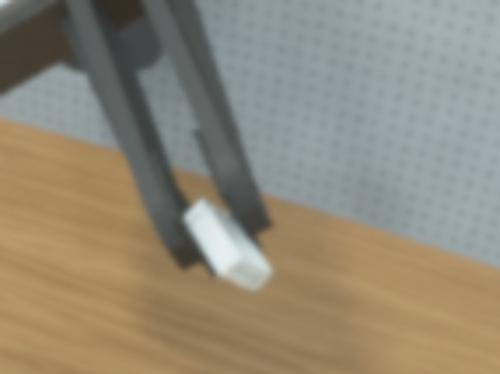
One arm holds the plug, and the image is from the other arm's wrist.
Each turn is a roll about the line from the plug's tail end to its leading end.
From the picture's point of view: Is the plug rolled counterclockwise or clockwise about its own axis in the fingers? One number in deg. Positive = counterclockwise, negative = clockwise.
17
